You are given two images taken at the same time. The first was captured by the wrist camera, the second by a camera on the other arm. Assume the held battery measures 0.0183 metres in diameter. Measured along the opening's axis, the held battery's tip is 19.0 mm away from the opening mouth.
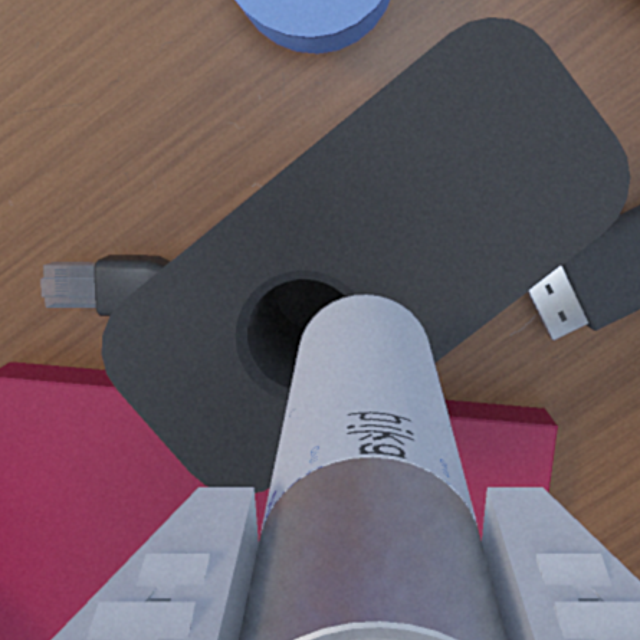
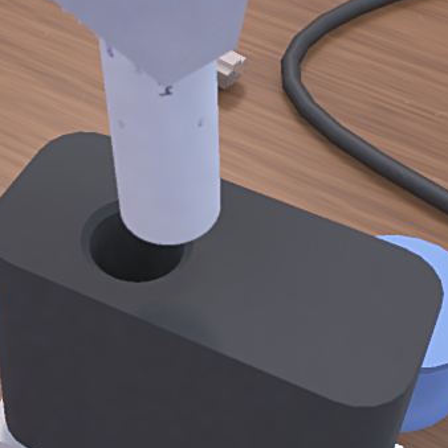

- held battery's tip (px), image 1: [364, 357]
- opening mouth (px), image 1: [303, 337]
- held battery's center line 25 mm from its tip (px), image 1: [366, 440]
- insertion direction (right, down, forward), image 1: [0.00, -0.15, 0.99]
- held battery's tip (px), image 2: [170, 206]
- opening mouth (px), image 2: [137, 239]
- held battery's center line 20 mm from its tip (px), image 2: [164, 131]
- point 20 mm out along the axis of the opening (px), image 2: [139, 169]
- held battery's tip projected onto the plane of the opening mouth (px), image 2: [166, 271]
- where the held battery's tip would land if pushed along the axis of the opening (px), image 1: [363, 326]
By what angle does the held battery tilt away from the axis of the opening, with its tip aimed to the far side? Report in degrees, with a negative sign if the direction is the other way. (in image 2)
2
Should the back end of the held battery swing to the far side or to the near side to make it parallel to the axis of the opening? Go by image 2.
far side
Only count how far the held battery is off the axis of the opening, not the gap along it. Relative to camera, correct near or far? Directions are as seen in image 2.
Far
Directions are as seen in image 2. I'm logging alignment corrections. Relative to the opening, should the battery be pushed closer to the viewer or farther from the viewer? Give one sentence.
It should be pushed farther from the viewer.
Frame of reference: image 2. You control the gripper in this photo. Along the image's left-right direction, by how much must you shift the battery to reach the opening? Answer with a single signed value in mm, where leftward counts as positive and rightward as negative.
+6 mm
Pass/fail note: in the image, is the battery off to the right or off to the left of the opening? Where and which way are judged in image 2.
Off to the right
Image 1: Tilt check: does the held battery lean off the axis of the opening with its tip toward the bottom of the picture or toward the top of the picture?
up
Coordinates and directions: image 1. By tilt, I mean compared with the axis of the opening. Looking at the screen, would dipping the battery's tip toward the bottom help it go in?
Yes
